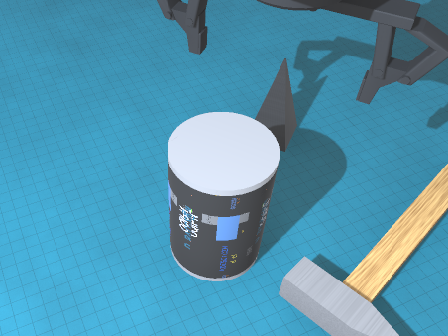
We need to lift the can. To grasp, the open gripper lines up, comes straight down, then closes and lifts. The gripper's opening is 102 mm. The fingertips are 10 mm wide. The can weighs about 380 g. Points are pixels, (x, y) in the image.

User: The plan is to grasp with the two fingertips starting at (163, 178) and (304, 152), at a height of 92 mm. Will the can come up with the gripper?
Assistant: Yes.
